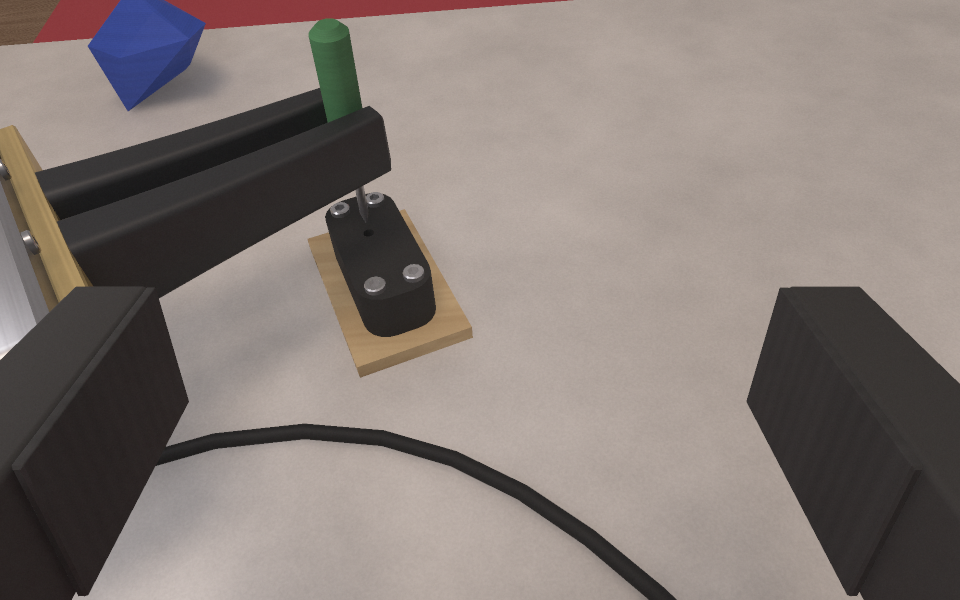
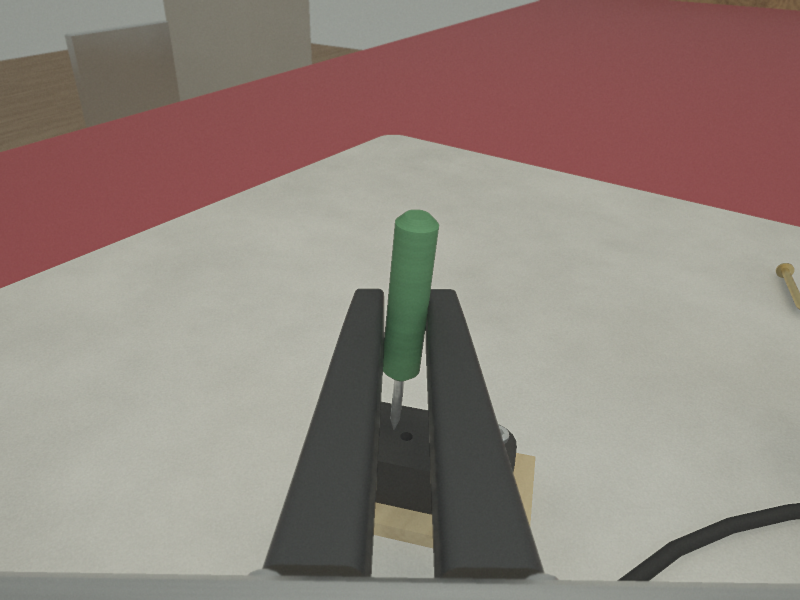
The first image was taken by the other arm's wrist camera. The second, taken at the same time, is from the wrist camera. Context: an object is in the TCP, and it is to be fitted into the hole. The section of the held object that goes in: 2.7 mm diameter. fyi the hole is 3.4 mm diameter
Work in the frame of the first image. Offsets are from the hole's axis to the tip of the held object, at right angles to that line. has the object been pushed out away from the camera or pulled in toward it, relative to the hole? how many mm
pushed out away from the camera, 3.7 mm
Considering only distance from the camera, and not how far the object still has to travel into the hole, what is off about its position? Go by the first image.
It is too far from the camera
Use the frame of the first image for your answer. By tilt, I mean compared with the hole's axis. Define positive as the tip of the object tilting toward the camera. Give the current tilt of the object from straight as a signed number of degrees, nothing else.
-3
